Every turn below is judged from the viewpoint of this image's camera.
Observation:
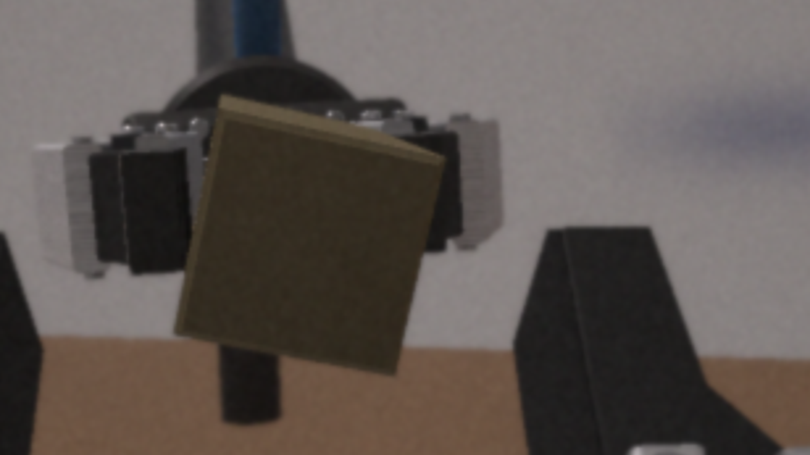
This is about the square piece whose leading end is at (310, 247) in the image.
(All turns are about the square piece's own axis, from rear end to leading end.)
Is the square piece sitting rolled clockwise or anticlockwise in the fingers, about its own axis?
Clockwise
